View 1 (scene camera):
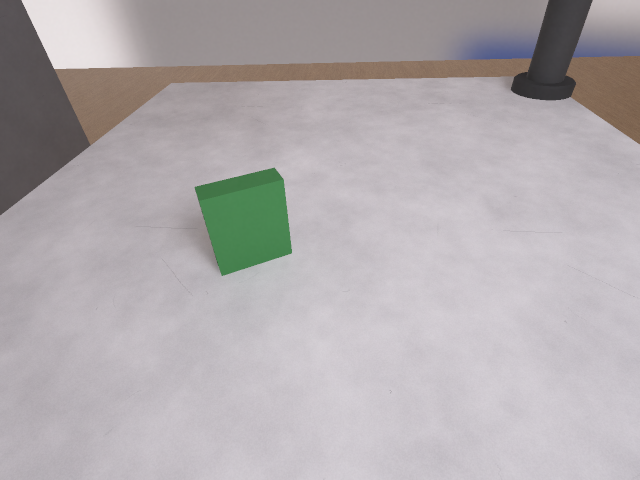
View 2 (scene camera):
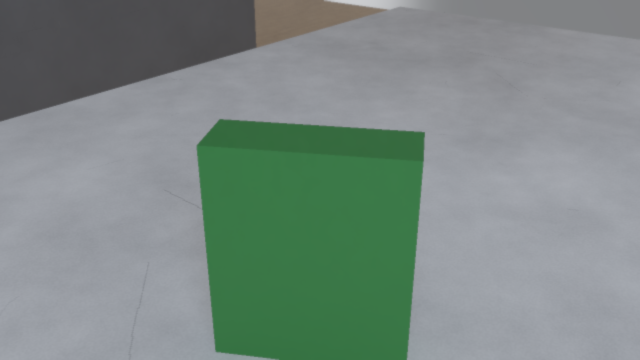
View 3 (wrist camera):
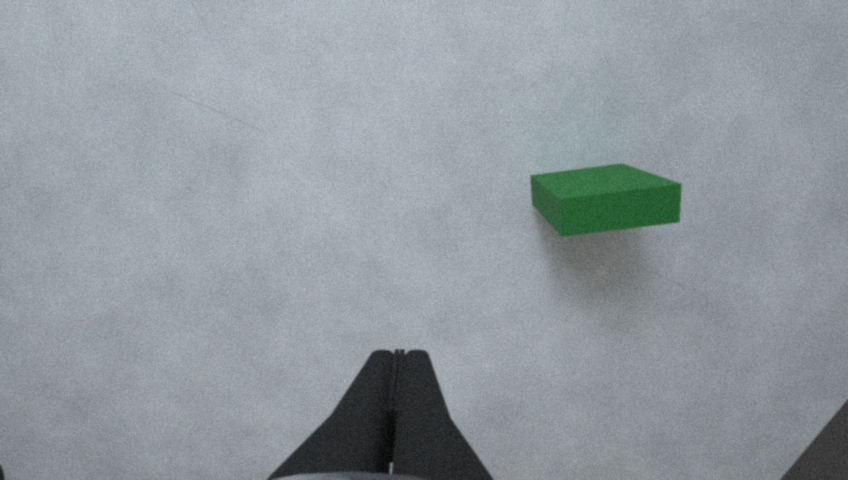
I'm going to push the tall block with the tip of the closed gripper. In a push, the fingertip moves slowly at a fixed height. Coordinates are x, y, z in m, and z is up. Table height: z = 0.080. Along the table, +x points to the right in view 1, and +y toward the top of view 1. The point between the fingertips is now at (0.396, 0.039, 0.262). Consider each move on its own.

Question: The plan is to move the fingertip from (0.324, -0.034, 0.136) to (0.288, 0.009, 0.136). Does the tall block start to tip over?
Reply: Yes.

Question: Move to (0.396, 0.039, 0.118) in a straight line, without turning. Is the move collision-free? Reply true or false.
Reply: true

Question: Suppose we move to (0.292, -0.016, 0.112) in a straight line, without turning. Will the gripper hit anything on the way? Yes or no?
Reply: Yes
